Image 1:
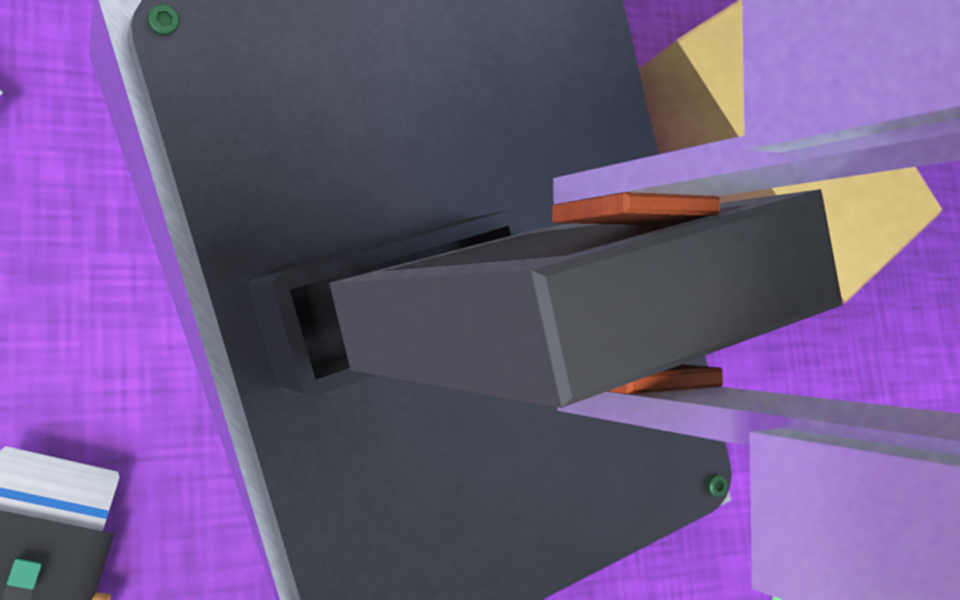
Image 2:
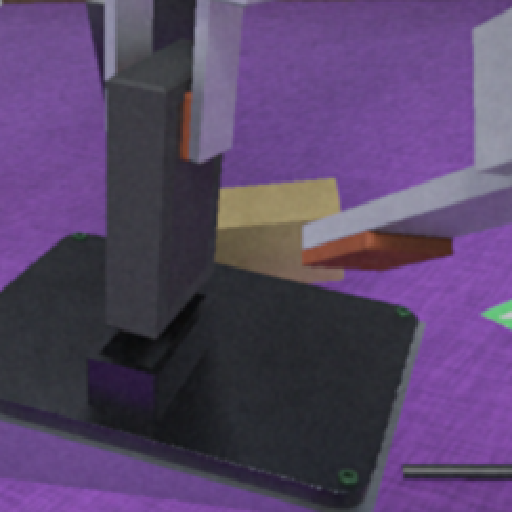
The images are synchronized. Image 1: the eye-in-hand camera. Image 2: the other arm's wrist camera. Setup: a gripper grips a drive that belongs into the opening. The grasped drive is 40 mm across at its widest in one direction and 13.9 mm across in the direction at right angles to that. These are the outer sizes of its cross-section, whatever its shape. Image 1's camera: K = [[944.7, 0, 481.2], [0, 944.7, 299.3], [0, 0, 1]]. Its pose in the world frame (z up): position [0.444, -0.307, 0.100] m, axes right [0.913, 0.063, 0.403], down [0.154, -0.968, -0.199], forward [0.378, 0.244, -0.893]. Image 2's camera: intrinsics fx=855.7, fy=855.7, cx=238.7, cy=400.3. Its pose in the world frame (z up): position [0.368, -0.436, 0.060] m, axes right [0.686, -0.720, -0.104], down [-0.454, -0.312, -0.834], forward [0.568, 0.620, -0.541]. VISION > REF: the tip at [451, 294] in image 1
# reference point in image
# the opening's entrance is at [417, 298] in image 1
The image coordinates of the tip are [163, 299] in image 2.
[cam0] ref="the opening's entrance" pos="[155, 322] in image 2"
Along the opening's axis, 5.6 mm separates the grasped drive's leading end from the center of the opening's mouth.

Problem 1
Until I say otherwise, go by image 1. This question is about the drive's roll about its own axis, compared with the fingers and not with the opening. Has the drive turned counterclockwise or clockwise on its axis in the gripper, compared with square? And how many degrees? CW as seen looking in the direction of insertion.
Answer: counterclockwise, 13°
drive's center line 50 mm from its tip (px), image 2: [171, 114]
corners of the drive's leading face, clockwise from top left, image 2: [171, 264], [209, 274], [154, 338], [110, 326]
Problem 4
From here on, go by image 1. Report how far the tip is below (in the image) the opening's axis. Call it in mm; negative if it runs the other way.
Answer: -0.5
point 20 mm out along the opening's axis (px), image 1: [471, 297]
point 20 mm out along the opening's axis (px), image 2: [158, 256]
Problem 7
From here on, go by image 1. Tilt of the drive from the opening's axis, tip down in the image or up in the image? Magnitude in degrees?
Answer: 0°
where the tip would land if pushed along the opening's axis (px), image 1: [437, 295]
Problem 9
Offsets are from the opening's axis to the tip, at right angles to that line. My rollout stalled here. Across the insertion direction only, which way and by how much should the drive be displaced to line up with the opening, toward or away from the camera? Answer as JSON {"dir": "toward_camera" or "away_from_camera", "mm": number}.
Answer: {"dir": "toward_camera", "mm": 3.7}
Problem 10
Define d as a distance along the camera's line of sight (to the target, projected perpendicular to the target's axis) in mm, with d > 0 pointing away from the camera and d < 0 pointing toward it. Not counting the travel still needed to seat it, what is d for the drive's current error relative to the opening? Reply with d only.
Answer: 3.7
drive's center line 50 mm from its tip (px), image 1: [637, 290]
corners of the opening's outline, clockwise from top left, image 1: [289, 289], [508, 225], [529, 306], [315, 380]
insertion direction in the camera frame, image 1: [-0.46, 0.00, 0.89]
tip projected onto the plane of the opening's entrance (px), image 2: [162, 316]
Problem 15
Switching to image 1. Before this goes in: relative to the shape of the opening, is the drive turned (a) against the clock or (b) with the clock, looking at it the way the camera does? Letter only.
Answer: b
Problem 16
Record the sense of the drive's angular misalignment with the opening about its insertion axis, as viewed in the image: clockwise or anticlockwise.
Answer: clockwise
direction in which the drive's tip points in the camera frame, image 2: [-0.09, 0.80, 0.59]
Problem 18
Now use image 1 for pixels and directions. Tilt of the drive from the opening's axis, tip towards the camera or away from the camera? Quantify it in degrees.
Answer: 0°
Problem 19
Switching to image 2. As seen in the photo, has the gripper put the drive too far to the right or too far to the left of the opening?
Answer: It has put it too far to the right.
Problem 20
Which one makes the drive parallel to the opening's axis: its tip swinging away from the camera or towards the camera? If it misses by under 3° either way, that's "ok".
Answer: ok
